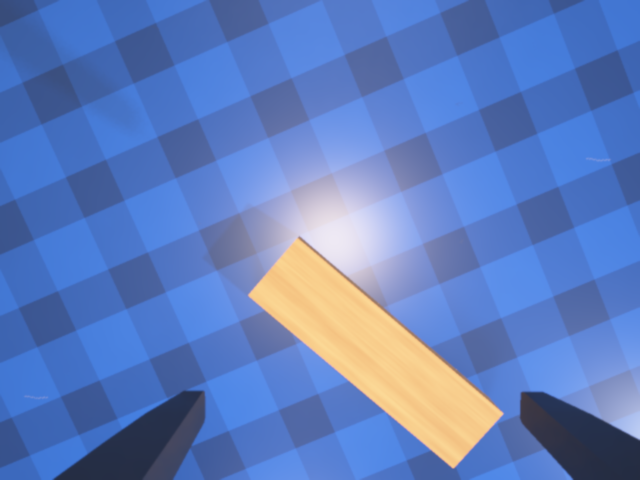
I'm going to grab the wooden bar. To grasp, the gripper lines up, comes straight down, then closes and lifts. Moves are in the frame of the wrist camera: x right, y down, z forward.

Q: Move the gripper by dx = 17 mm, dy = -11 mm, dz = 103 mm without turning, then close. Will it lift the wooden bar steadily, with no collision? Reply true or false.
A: false
